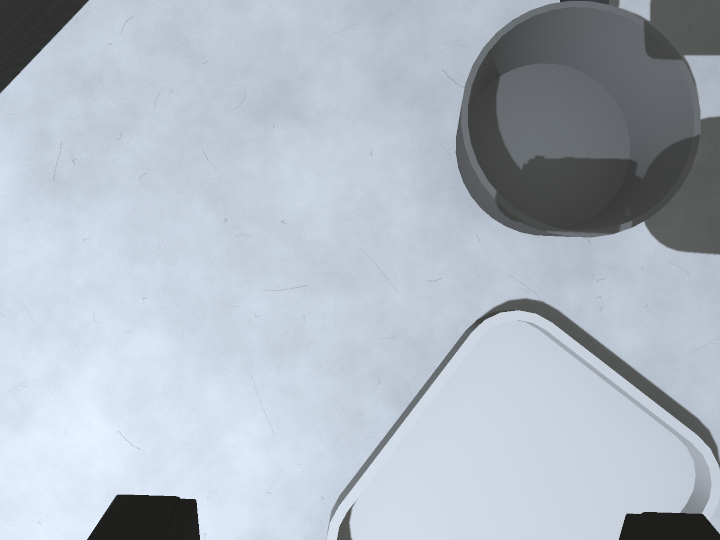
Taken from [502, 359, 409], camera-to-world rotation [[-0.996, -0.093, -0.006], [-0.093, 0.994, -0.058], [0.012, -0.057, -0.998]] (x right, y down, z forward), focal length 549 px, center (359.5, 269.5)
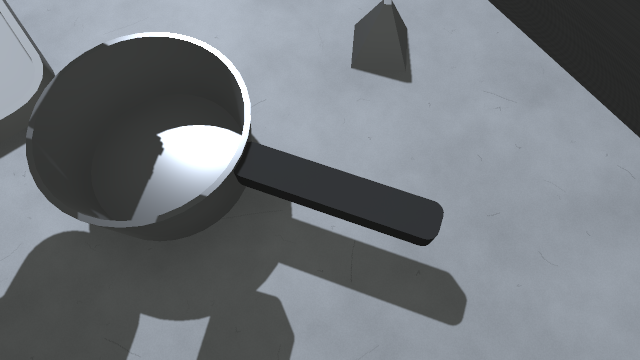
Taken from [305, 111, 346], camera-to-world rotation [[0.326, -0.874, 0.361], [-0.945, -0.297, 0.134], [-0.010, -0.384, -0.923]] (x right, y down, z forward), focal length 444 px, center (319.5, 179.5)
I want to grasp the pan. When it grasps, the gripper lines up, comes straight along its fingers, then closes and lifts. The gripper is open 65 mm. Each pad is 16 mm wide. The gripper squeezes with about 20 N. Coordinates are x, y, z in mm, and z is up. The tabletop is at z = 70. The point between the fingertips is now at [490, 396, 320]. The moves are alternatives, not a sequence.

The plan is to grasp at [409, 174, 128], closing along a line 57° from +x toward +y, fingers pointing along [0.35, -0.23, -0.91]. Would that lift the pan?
No

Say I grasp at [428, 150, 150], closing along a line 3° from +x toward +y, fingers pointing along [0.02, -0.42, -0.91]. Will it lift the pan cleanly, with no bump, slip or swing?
No
